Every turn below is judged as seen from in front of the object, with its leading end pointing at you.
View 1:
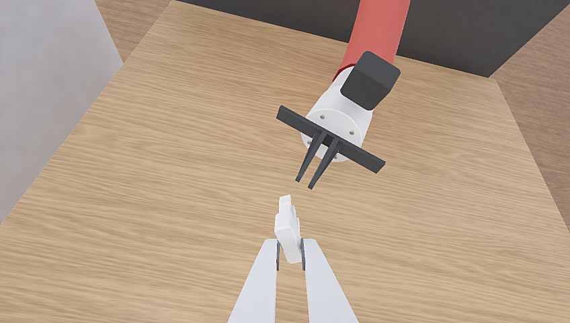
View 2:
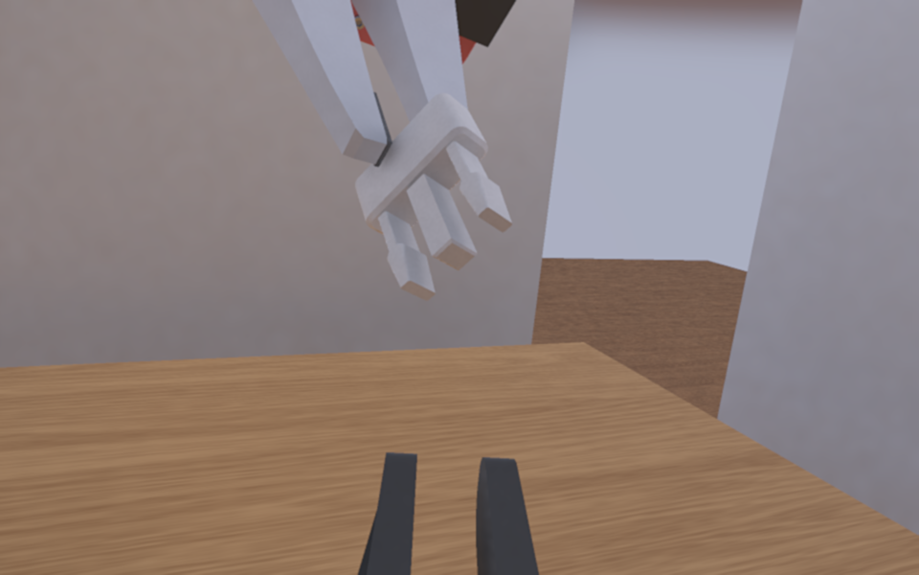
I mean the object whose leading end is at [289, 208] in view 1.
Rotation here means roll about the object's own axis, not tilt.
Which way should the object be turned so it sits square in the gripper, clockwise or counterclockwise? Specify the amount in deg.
17° counterclockwise
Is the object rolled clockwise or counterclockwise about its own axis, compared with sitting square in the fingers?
Clockwise
